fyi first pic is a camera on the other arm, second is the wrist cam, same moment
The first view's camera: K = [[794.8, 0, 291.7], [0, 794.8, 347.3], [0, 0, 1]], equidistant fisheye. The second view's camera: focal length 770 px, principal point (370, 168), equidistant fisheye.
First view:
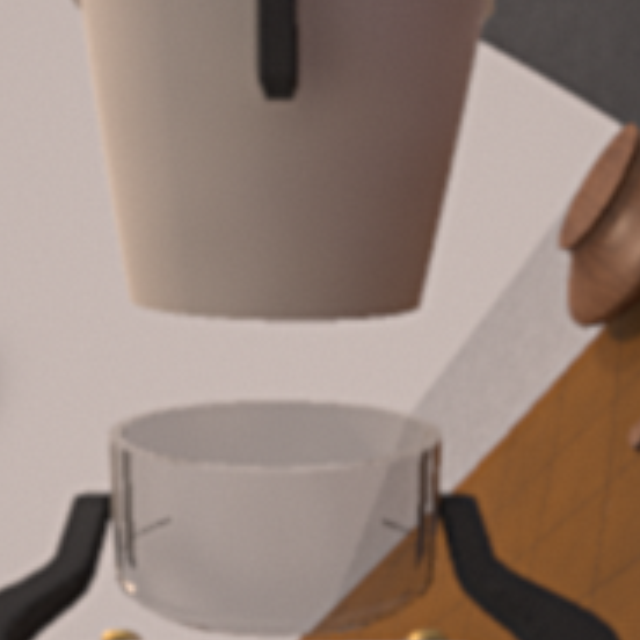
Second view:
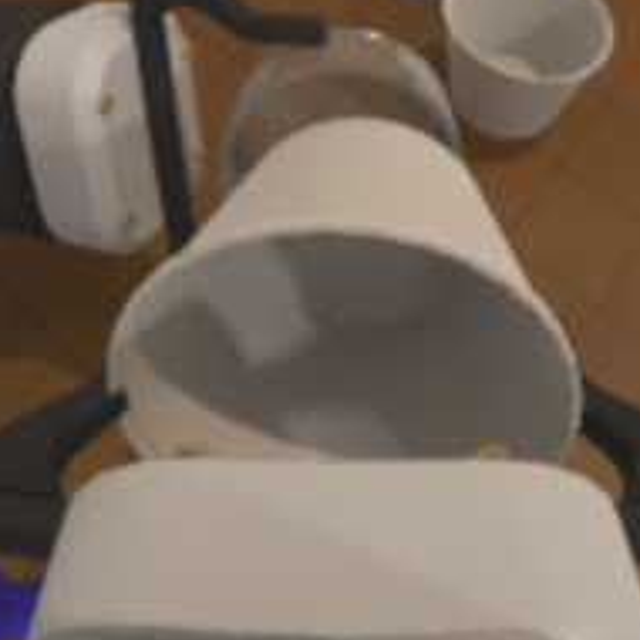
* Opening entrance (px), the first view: (275, 428)
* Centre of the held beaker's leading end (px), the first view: (275, 299)
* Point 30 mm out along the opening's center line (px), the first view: (275, 258)
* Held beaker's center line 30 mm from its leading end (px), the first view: (279, 131)
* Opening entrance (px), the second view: (341, 179)
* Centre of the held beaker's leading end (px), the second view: (362, 229)
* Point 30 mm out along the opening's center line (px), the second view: (340, 249)
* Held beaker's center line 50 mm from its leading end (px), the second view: (342, 401)
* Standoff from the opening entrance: 22.7 mm
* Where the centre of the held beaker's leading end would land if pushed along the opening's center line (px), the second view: (360, 178)
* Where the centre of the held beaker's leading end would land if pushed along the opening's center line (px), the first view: (274, 423)

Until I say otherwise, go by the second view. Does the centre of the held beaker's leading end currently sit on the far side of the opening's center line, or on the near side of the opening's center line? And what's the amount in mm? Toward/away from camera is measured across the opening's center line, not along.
Near side, 0.2 mm

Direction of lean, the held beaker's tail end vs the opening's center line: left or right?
Left

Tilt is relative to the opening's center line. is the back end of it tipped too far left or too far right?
left

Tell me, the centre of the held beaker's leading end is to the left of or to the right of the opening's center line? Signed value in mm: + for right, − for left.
4.5

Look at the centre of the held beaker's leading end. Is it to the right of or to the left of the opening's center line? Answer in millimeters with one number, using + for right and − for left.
4.5

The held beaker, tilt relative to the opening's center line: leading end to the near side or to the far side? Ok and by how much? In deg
Near side, 1.3°
